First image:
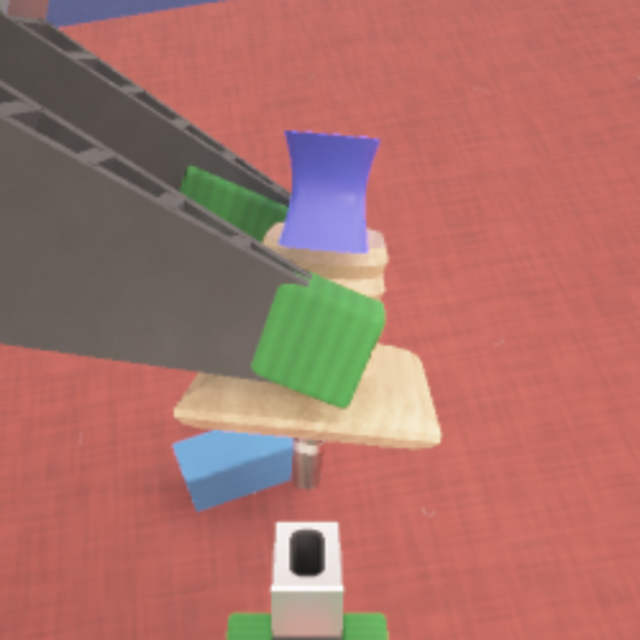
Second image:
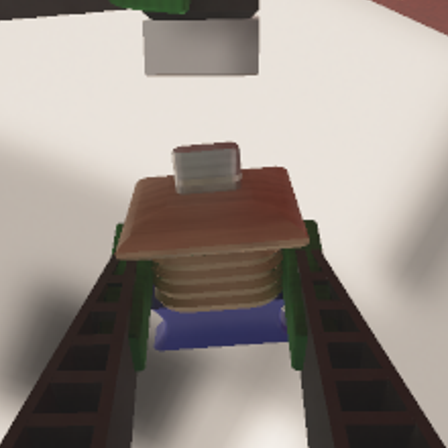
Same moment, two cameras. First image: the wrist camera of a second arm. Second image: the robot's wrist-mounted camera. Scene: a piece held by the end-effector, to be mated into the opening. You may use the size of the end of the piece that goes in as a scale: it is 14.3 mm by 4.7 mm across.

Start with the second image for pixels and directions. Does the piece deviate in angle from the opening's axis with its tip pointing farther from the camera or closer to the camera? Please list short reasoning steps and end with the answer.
Tip at [205, 147]
30 mm back along its center line: [217, 271]
If it were straight, that would be at [207, 276]
The difference has a component of 4.5 px farther from the camera
At about 2.03 px/mm, that's 4.5 / 2.03 = 2.2 mm
Its rear end leans asin(2.2 / 30) = 4° that way, so its tip points closer to the camera
Final answer: Closer
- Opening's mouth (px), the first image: [307, 551]
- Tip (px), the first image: [307, 472]
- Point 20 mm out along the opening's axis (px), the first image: [307, 446]
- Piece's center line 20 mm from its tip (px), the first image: [317, 347]
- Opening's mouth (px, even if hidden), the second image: [204, 72]
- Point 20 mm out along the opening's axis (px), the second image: [205, 168]
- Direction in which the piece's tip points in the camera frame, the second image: [-0.10, -0.90, -0.42]
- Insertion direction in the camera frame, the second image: [-0.02, -0.94, -0.35]
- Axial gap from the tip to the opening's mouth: 15.4 mm
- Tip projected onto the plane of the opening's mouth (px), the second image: [203, 72]
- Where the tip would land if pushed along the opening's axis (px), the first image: [307, 552]

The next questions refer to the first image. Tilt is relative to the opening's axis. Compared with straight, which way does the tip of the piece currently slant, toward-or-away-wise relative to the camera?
Toward the camera

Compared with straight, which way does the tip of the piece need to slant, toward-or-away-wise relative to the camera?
Away from the camera
